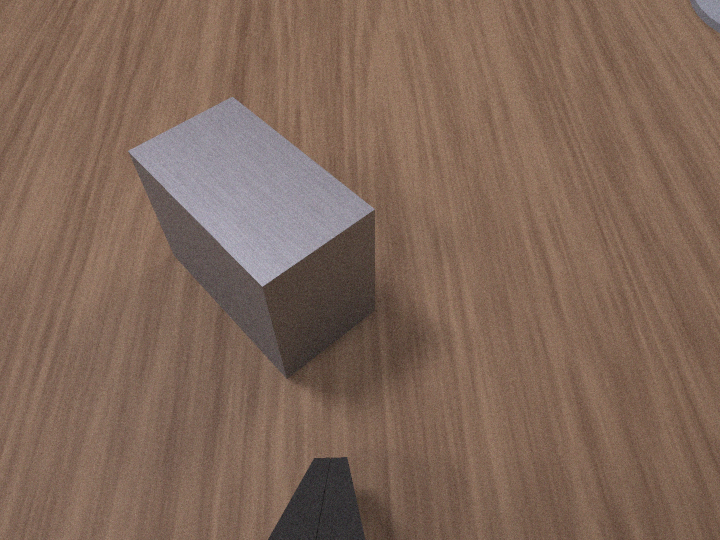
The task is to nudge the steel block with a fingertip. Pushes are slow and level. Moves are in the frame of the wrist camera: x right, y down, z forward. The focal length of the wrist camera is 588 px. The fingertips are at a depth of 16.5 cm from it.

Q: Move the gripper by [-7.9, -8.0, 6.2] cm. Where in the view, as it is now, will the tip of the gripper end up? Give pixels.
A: [135, 217]

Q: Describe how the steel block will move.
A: It slides along with almost no turn.
